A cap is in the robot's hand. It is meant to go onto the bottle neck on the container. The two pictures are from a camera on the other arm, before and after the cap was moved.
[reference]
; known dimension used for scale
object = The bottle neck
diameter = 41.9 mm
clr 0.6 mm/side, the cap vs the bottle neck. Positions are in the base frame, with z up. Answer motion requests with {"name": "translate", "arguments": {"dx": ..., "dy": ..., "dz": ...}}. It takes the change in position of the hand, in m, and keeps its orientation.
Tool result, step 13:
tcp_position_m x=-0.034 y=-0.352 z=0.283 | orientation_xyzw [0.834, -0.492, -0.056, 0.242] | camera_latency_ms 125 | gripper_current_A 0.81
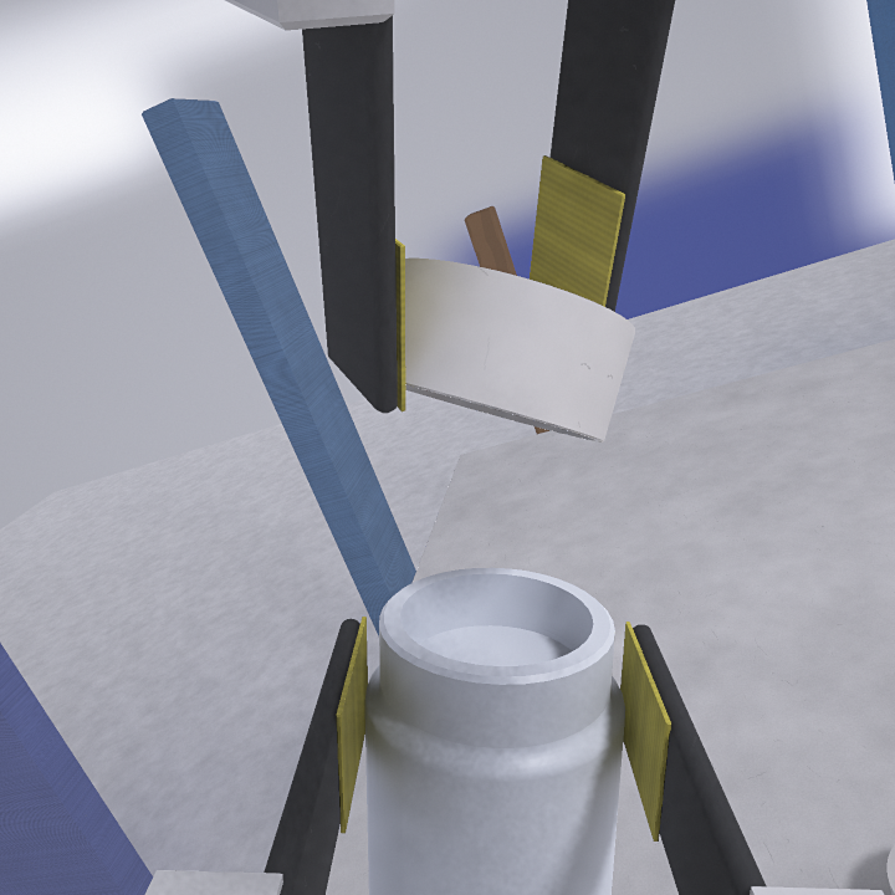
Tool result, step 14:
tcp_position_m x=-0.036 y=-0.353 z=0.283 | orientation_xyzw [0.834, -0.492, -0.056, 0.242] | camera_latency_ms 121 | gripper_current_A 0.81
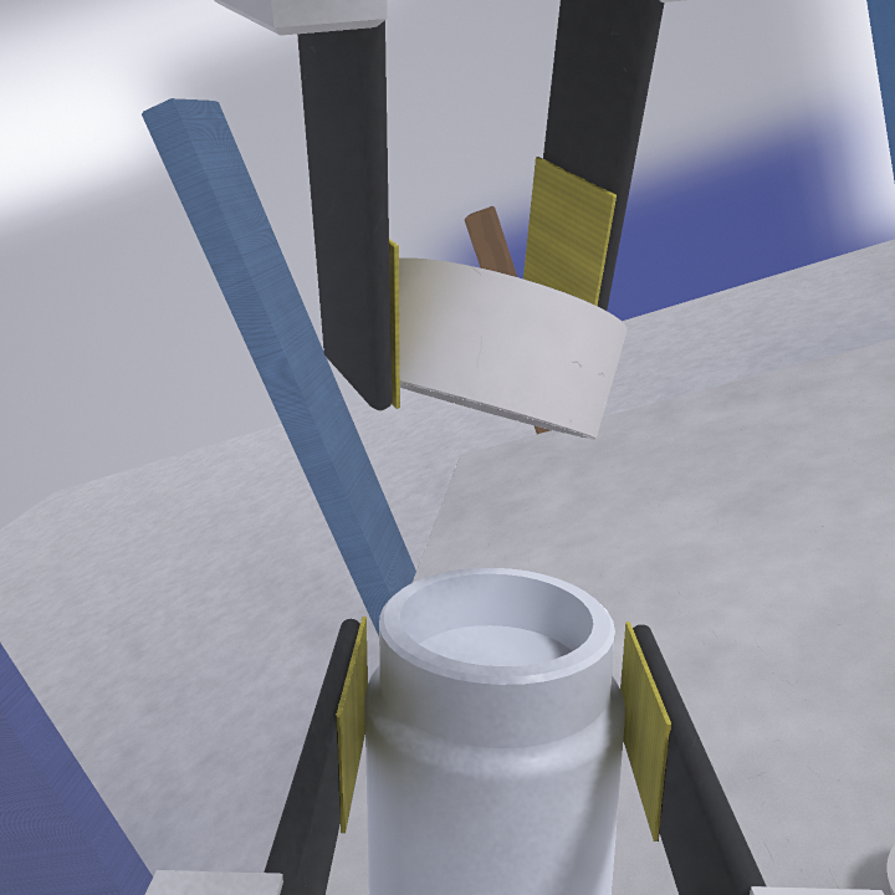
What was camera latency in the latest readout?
121 ms

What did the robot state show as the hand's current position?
x=-0.036 y=-0.353 z=0.283

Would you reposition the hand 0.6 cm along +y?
{"name": "translate", "arguments": {"dx": 0.000, "dy": 0.006, "dz": 0.000}}

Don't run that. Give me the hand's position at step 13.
x=-0.034 y=-0.352 z=0.283
